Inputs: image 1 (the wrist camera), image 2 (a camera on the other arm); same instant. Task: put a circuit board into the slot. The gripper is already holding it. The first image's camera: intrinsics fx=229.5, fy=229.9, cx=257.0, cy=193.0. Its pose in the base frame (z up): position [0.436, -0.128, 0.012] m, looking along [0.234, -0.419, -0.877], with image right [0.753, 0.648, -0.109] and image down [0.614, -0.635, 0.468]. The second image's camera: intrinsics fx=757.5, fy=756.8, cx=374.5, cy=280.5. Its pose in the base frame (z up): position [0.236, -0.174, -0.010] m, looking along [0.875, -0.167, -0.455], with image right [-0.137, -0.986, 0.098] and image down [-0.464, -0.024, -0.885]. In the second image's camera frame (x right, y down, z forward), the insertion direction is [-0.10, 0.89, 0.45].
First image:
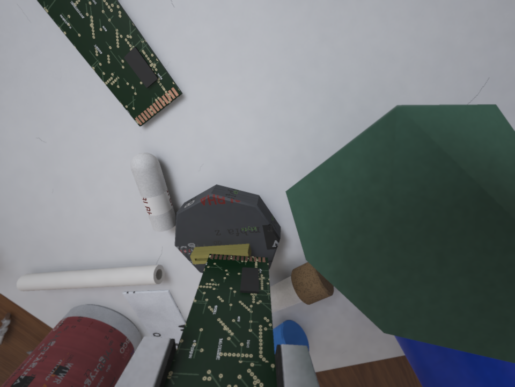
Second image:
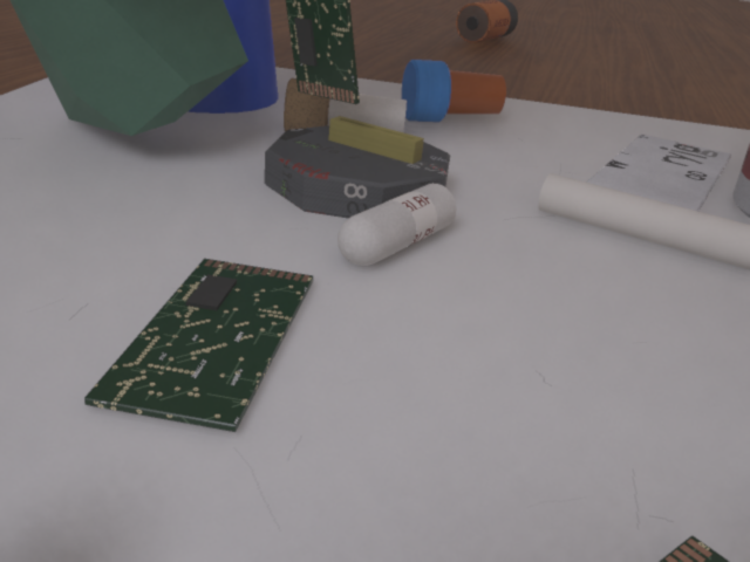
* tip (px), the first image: (238, 256)
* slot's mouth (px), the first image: (219, 258)

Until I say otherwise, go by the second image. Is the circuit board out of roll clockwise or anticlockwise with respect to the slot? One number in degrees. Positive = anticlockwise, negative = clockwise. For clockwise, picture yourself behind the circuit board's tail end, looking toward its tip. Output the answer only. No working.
-13.7

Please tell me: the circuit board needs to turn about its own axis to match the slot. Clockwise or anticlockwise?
anticlockwise
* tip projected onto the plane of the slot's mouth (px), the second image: (326, 123)
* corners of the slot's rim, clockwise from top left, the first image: (194, 258), (244, 255), (245, 258), (195, 261)

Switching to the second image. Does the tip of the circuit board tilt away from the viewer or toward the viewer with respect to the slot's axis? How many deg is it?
2.7 deg away

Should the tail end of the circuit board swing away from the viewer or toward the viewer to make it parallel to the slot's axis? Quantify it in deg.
2.7 deg away

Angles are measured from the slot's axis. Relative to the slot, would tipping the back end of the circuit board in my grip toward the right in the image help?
Yes
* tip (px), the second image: (327, 97)
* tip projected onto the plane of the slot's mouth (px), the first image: (241, 245)
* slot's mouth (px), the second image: (376, 128)
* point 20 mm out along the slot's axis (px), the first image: (208, 290)
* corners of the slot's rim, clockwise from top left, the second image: (338, 119), (341, 118), (415, 138), (412, 139)

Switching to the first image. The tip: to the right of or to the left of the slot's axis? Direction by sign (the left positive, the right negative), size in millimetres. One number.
-8.9

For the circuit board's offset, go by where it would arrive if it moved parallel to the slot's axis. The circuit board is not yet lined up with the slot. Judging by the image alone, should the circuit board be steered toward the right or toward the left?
Toward the left
